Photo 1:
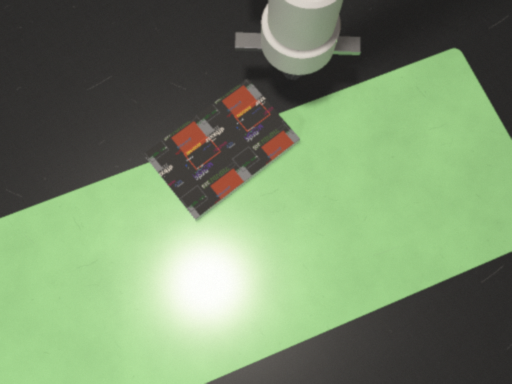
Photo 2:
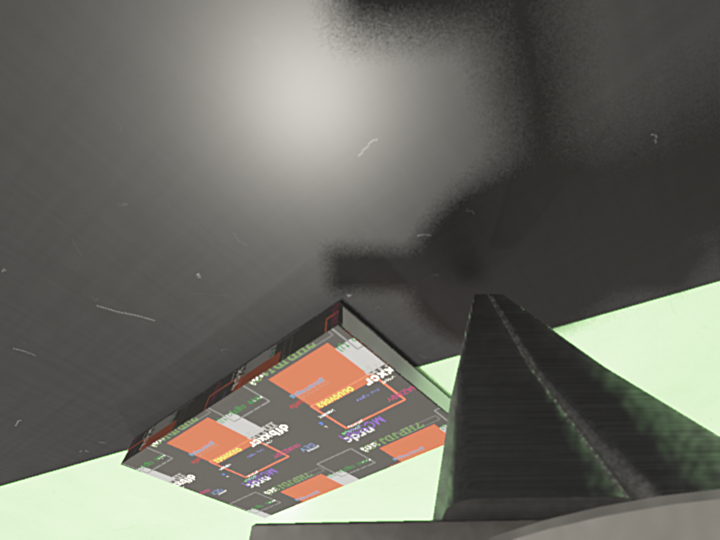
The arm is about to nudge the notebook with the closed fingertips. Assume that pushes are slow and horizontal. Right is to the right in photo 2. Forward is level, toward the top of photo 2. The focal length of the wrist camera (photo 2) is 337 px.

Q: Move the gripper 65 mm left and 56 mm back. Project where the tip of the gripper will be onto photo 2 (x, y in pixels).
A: [295, 409]

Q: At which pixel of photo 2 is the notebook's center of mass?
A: [292, 437]

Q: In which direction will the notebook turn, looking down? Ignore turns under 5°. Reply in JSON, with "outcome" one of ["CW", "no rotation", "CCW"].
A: {"outcome": "CCW"}

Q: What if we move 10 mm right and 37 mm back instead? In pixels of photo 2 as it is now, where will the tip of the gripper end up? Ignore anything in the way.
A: [489, 376]

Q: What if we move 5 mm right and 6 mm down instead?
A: [494, 288]

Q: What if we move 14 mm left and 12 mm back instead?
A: [436, 330]

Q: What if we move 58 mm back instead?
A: [455, 409]
